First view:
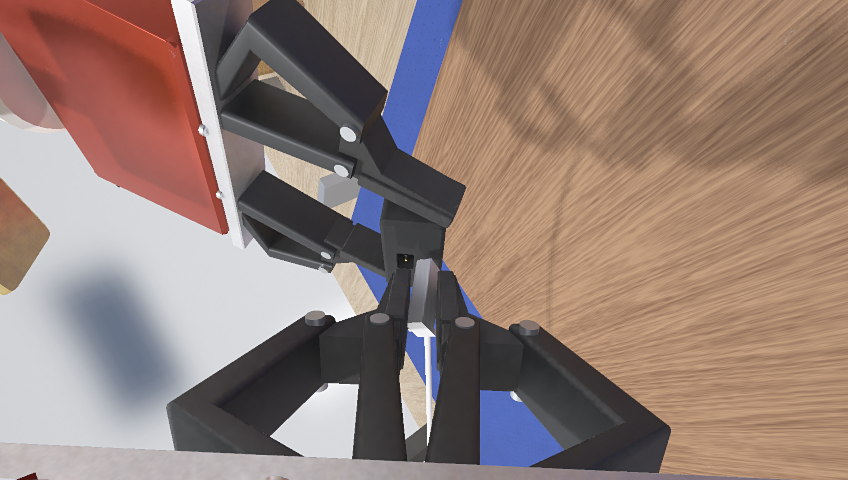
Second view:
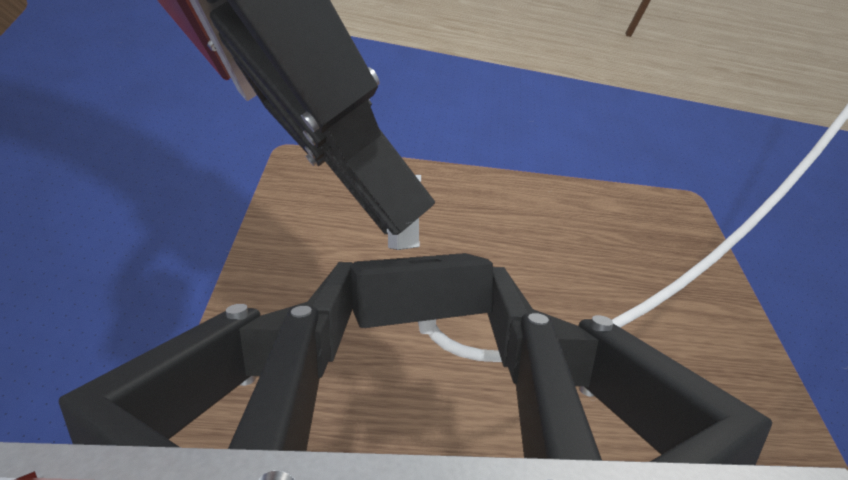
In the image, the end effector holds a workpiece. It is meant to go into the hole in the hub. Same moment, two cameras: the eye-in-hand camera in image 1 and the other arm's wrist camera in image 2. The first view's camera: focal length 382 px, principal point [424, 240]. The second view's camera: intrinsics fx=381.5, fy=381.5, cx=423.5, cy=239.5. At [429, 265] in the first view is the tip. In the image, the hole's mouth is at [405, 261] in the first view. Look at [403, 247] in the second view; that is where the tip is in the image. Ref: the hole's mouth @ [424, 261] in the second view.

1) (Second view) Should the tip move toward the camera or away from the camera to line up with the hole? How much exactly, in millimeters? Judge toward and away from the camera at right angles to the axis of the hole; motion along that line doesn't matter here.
toward, 7 mm
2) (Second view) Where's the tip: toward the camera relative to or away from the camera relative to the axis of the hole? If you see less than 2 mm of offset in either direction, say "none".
away
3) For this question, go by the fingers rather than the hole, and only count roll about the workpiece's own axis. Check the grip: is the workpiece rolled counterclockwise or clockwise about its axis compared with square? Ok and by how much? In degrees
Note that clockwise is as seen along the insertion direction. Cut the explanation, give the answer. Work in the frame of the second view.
counterclockwise, 25.3°
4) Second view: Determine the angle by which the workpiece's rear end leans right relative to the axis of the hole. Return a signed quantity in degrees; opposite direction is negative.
1.2
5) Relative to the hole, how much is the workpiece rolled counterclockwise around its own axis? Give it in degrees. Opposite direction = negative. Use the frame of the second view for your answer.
25.3
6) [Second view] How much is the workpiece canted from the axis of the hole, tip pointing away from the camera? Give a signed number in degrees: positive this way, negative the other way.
2.8
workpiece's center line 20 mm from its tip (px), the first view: [421, 320]
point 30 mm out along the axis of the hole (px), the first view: [394, 343]
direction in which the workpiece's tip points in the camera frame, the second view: [0.02, 0.99, 0.13]
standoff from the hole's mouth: 4 mm
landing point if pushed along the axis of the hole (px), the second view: [404, 258]
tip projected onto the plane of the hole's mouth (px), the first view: [430, 257]
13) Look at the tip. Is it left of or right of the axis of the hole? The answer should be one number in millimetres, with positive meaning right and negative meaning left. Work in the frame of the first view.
8
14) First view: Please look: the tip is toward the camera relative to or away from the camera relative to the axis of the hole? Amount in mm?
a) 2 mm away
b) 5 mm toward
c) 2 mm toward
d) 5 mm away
b
